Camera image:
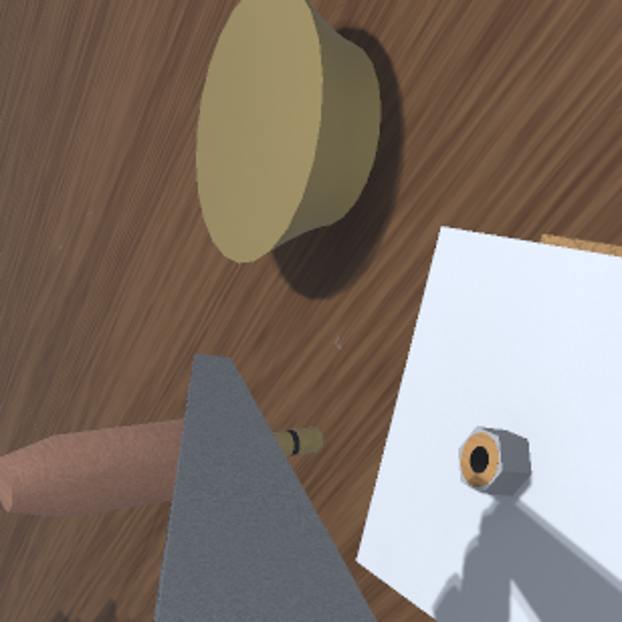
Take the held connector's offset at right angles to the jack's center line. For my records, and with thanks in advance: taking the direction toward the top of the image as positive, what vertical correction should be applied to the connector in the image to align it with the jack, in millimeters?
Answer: -1 mm

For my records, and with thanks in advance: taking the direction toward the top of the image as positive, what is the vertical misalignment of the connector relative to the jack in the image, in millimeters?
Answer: +1 mm

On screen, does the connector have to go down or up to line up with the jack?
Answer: Down

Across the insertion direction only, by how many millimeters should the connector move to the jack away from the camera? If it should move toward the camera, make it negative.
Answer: -4 mm

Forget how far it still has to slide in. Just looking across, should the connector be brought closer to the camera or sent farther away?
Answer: closer

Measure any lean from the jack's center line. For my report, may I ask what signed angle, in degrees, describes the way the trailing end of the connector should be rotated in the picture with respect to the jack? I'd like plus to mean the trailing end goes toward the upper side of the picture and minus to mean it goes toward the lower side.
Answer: +12°
